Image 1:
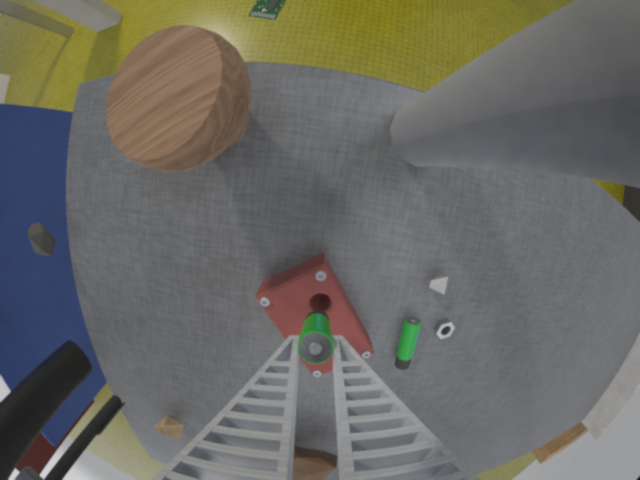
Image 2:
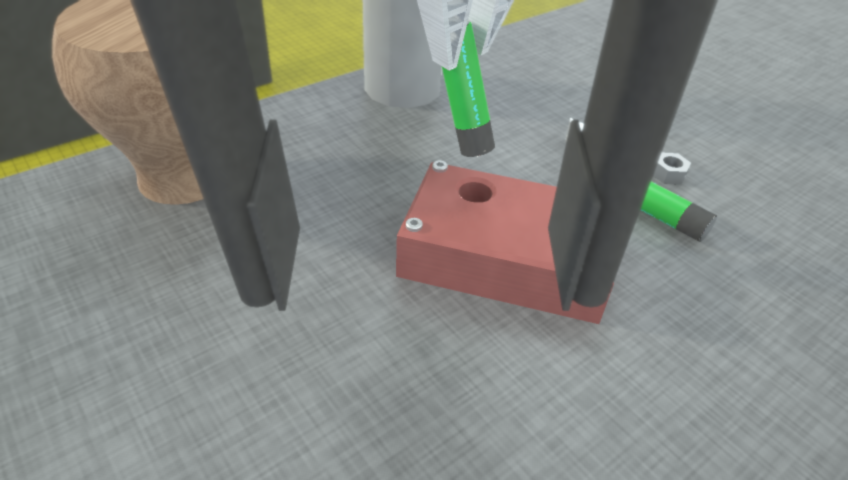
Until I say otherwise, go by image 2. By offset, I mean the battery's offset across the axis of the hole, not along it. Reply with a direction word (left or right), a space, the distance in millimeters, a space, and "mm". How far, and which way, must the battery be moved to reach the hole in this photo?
right 1.2 mm
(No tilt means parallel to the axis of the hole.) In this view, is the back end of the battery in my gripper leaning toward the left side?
Yes
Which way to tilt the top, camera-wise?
Toward the camera.
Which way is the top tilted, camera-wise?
Away from the camera.
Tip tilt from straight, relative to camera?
12° toward the camera.
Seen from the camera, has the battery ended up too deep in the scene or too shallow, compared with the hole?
Too shallow
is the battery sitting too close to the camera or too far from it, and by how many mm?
too close to the camera, 1.6 mm
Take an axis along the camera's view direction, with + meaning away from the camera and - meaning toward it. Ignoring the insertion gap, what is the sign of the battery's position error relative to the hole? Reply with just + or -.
-
